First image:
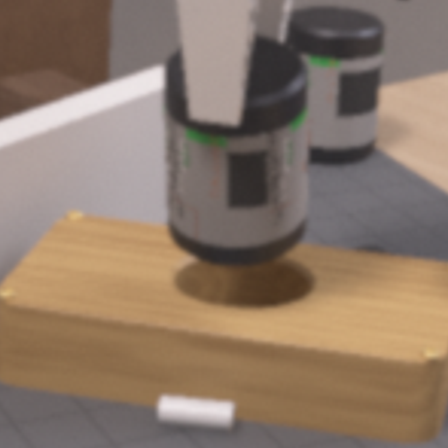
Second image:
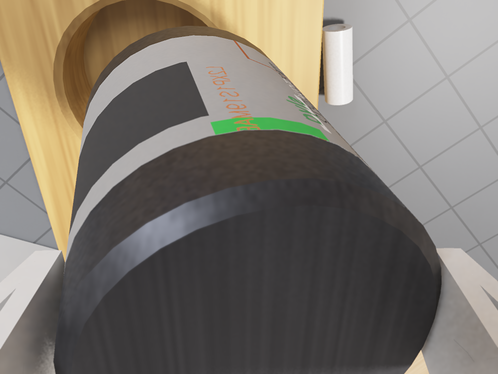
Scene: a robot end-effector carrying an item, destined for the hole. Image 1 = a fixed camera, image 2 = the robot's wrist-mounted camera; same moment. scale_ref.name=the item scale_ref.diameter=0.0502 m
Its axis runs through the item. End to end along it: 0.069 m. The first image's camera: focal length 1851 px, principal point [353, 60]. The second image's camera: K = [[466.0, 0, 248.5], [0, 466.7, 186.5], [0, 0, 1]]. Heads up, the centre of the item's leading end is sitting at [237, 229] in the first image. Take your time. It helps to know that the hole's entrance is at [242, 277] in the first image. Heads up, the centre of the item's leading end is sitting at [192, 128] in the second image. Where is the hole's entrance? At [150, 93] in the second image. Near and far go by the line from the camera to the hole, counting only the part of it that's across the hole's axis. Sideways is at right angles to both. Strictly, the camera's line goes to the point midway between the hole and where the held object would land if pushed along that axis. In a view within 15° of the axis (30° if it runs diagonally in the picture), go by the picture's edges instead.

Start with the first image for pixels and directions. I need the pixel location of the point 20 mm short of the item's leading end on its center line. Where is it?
[236, 183]

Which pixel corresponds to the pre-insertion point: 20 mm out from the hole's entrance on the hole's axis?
[245, 228]

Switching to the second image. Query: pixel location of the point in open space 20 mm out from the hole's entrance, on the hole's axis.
[136, 121]

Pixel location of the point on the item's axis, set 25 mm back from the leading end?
[209, 181]

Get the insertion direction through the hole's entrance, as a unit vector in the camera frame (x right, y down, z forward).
[0.00, -0.53, 0.85]

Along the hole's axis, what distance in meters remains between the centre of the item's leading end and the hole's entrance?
0.0252 m

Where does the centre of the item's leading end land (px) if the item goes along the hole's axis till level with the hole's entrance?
[201, 92]

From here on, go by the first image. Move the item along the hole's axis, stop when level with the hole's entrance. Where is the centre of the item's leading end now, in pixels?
[233, 293]

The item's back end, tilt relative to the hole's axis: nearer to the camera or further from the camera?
nearer

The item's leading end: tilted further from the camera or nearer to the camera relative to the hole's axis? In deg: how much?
13° further

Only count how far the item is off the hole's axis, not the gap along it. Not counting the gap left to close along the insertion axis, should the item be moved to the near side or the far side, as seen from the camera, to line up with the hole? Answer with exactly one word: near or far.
far

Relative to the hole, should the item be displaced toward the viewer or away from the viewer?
Away from the viewer

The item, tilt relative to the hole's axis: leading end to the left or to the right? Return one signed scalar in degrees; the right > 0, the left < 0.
+3

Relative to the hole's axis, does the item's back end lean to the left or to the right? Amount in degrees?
3° left

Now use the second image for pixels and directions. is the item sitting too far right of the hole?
yes

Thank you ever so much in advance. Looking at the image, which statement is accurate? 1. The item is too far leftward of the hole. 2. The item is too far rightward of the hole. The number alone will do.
2
